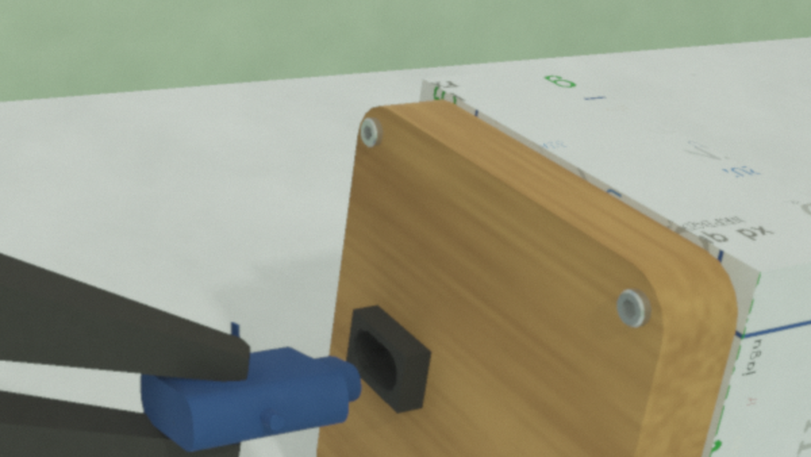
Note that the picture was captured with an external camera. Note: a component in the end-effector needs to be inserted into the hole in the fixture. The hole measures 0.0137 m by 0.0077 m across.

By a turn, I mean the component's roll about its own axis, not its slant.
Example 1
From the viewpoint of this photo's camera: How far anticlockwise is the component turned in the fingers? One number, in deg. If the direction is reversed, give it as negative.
17.3

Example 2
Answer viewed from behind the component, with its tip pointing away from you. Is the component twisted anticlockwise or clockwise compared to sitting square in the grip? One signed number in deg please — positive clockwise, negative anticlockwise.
-17.3
